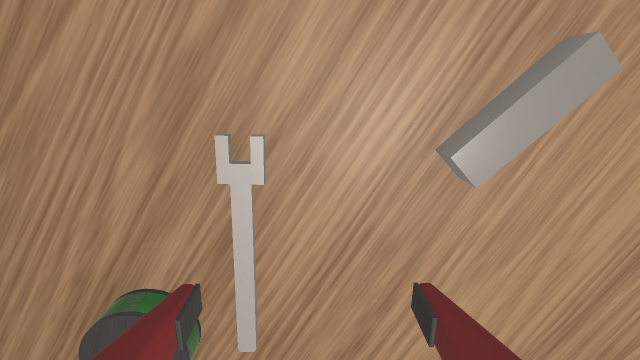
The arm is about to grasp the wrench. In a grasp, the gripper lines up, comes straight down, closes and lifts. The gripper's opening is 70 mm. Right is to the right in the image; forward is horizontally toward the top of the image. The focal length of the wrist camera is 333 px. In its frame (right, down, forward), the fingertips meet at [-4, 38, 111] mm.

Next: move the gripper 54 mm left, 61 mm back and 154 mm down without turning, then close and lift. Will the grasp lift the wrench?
Yes
